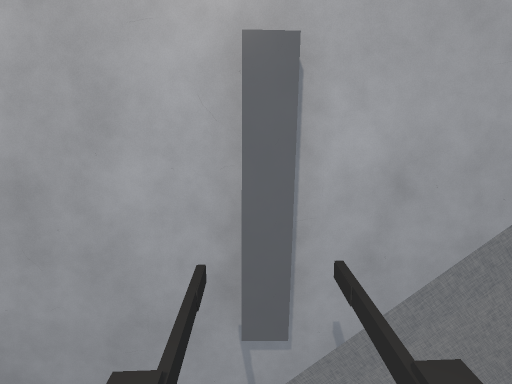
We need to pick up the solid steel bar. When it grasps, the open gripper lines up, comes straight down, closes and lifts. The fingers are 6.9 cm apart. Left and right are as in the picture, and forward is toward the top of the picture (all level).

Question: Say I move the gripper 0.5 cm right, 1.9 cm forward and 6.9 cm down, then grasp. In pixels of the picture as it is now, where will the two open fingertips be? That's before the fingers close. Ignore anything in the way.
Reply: (224, 205) and (316, 203)

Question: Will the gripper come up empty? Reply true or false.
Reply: true

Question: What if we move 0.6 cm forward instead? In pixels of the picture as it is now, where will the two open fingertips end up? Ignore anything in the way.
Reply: (205, 261) and (334, 258)

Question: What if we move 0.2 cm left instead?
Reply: (201, 272) and (329, 269)

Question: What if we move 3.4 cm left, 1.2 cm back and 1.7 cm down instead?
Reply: (153, 278) and (268, 275)

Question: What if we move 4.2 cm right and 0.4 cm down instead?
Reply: (282, 268) and (405, 264)
